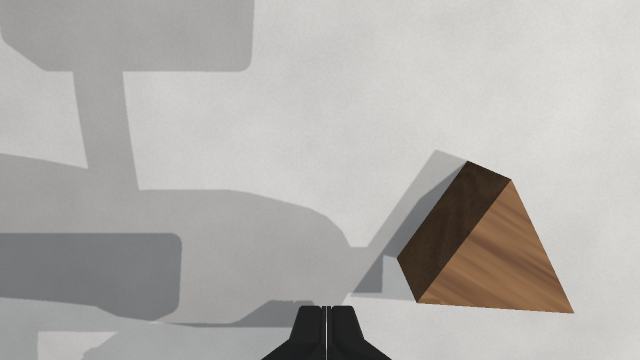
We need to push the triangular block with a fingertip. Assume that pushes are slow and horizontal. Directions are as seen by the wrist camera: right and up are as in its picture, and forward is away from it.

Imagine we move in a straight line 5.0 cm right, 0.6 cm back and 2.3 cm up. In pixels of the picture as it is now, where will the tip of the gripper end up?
(483, 257)

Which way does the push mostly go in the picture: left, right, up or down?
right

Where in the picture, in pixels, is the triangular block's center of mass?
(478, 246)

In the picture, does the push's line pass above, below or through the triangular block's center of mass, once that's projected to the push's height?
Through it

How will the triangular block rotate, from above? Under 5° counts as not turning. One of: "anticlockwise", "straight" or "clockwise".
straight

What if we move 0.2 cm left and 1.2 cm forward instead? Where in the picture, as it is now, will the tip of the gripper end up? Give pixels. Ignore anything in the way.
(321, 308)

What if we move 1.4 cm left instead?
(284, 321)
